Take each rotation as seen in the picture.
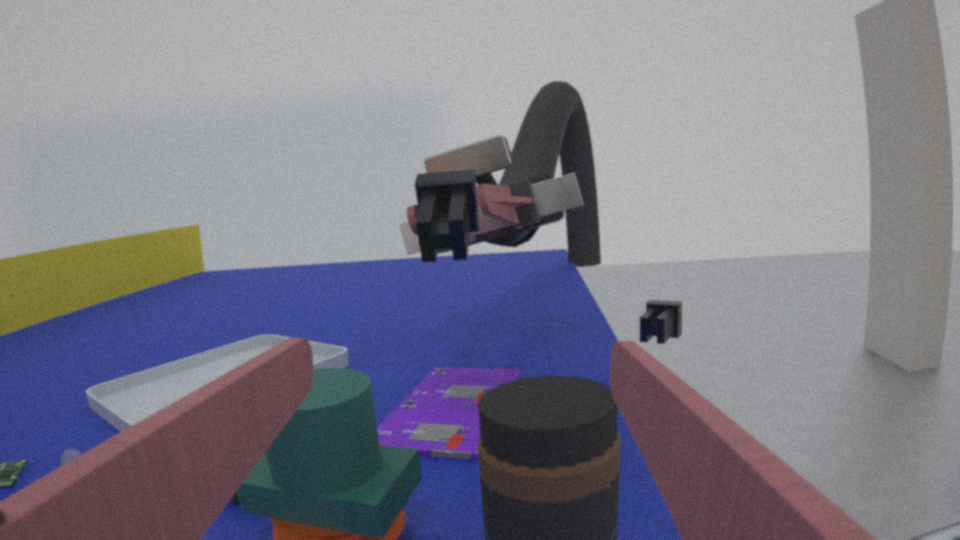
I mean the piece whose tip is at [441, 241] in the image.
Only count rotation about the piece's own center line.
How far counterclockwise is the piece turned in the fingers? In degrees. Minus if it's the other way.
-14
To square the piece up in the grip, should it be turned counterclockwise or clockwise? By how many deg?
14° counterclockwise
